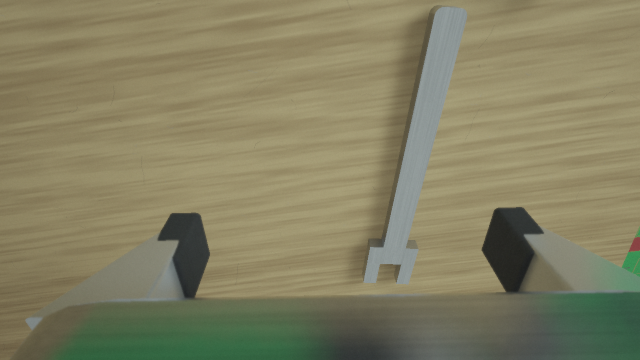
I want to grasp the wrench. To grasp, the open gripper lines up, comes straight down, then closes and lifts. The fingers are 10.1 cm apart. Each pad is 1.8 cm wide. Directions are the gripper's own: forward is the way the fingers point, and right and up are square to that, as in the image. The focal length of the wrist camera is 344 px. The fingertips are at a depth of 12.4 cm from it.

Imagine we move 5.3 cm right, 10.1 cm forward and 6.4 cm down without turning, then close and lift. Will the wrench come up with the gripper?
No
